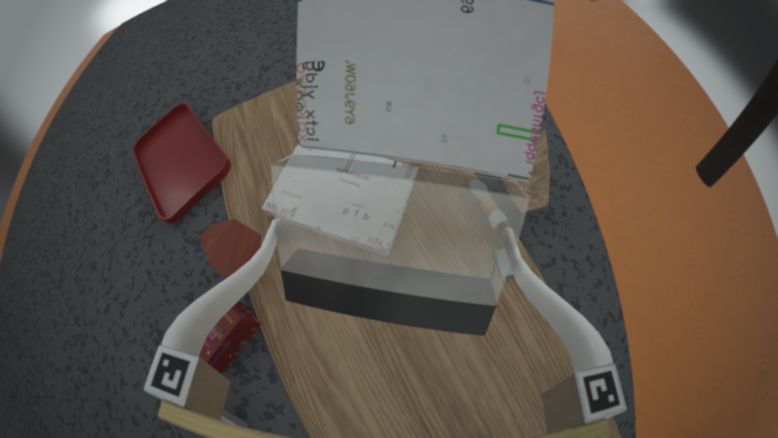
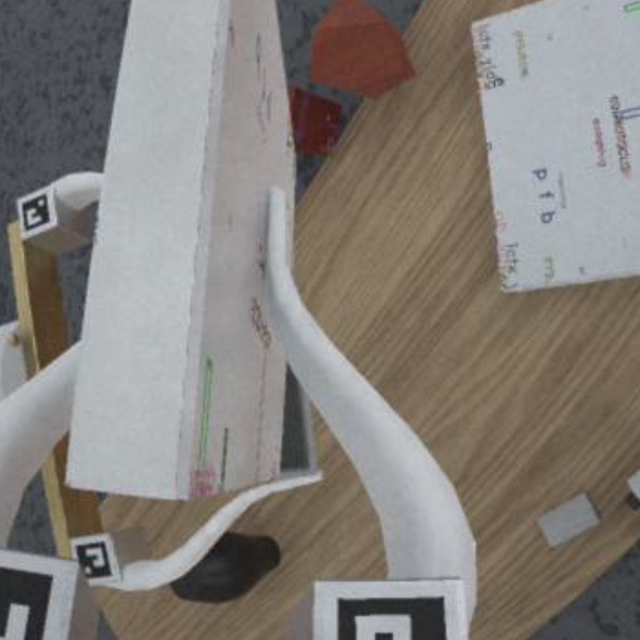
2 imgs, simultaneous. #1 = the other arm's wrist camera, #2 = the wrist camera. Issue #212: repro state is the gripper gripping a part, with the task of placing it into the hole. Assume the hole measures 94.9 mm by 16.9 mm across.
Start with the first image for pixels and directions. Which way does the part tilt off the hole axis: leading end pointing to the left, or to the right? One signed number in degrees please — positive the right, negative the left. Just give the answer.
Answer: 1.5

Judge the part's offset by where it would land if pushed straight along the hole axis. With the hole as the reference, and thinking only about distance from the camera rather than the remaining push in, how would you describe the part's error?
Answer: Further from the camera than the target

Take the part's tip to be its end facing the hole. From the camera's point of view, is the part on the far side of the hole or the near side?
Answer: The far side

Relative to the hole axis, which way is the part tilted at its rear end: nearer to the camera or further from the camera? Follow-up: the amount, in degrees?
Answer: 2.7° nearer

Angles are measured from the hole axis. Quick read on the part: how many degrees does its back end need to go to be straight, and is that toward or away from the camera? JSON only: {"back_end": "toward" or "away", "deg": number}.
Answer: {"back_end": "away", "deg": 2.7}

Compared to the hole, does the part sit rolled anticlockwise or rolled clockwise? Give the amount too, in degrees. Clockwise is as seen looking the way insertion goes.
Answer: 8.9° clockwise

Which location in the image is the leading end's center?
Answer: [407, 157]

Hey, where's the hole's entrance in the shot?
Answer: [397, 171]

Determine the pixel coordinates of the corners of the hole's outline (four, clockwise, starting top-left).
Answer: [275, 164], [294, 155], [514, 182], [524, 196]

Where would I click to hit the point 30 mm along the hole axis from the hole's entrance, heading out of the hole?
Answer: [404, 91]

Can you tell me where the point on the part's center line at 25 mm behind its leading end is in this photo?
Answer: [412, 90]

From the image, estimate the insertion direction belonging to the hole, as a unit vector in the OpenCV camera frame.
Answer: [-0.08, 0.90, 0.43]

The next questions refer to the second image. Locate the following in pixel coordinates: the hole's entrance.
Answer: [263, 305]

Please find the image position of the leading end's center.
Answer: [267, 312]

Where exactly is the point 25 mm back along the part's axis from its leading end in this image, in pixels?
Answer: [259, 290]

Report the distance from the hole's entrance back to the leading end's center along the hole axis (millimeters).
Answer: 5.6

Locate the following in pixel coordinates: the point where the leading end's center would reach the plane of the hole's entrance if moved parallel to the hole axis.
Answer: [268, 316]

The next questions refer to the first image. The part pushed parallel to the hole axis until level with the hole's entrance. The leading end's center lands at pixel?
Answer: [406, 171]

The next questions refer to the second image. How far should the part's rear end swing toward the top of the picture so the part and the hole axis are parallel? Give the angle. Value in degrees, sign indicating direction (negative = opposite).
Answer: -0.9

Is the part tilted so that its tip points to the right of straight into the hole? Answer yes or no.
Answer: yes

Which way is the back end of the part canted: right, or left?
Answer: It's canted left.
